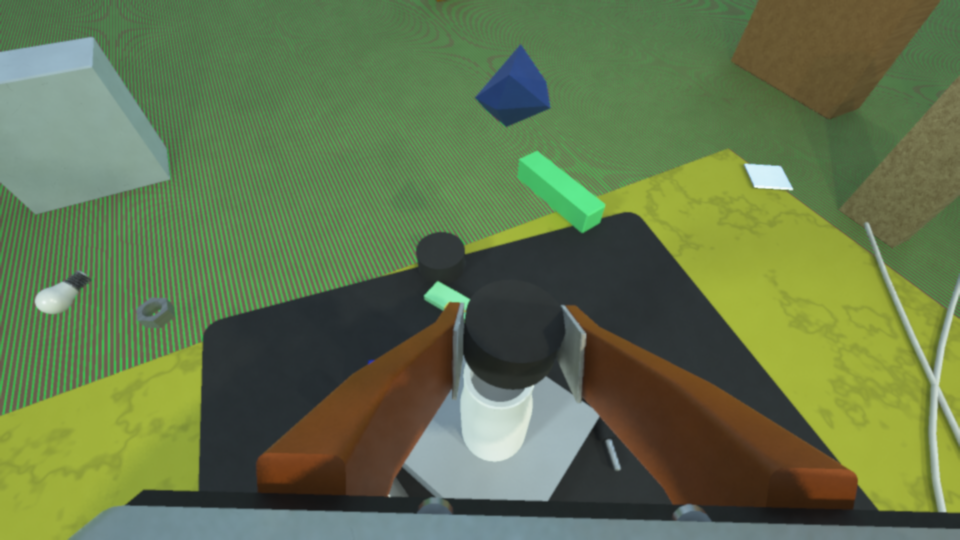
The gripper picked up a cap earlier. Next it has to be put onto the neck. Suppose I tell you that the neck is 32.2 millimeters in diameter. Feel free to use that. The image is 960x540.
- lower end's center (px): (508, 347)
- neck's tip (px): (499, 373)
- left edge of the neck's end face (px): (465, 369)
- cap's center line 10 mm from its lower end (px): (512, 333)
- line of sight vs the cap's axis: 33°
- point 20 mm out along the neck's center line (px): (501, 352)
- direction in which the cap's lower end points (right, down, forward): [-0.10, 0.67, 0.73]
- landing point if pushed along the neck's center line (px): (505, 373)
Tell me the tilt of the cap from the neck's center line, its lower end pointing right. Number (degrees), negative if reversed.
-4
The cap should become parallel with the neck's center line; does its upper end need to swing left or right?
left
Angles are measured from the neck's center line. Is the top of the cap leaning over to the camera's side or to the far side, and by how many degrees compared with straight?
To the far side, 5 degrees.
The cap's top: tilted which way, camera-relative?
Away from the camera.
